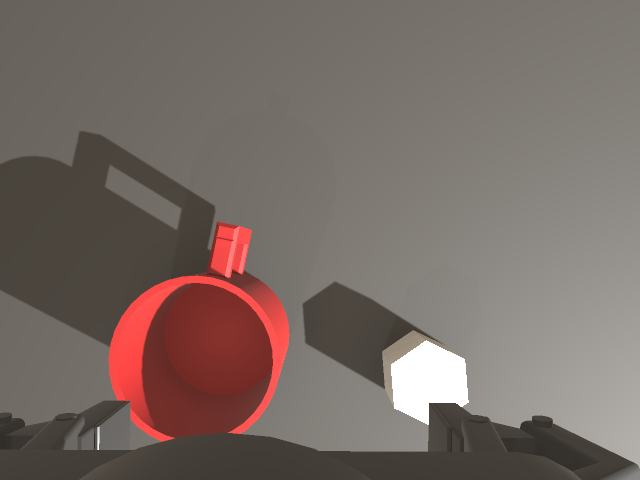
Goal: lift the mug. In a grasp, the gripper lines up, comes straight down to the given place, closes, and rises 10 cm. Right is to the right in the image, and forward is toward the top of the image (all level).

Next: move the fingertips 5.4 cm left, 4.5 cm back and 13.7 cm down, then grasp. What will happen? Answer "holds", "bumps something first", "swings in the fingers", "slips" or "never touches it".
slips
